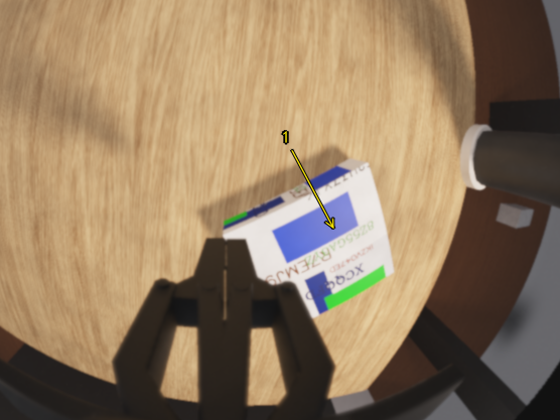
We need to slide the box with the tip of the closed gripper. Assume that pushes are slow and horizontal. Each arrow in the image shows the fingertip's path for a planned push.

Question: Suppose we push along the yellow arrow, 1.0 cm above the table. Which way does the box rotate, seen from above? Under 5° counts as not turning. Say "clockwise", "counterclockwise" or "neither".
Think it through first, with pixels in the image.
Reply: The push goes from (291, 150) to (333, 227).
In the image, it goes mostly down.
The center of mass is at (317, 252).
The push's line passes right of the center of mass.
Pushing down, right of the center of mass, turns it clockwise.
Answer: clockwise
